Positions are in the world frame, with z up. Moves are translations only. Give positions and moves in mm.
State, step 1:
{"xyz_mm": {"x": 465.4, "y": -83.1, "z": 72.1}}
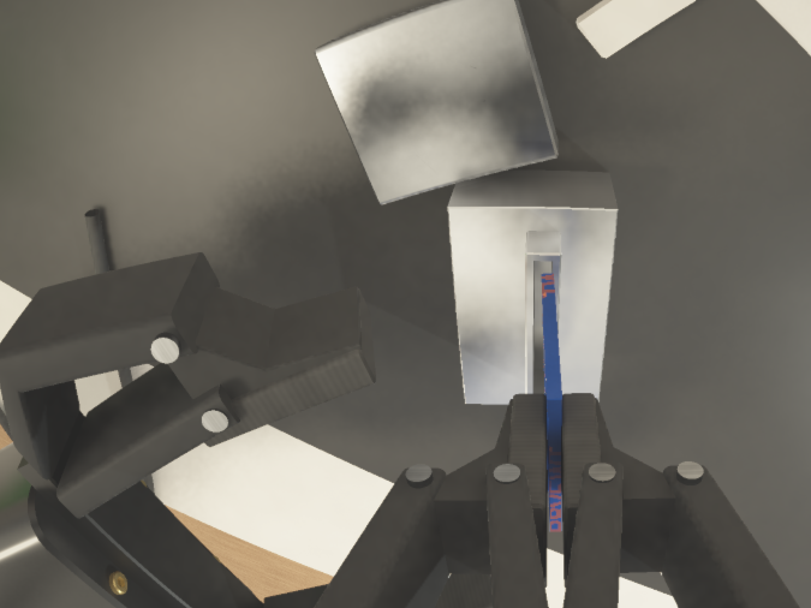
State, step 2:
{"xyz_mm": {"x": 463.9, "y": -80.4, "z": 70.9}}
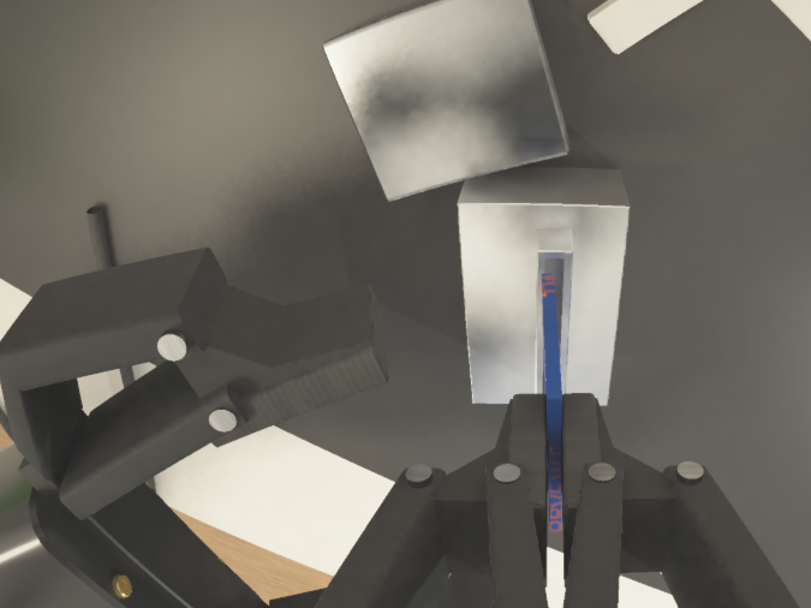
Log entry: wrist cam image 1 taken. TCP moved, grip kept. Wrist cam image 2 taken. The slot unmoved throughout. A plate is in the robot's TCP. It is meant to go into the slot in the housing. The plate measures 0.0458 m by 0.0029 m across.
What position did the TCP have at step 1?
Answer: {"x": 465.4, "y": -83.1, "z": 72.1}
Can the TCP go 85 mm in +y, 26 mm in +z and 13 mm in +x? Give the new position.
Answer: {"x": 476.9, "y": 4.6, "z": 96.9}
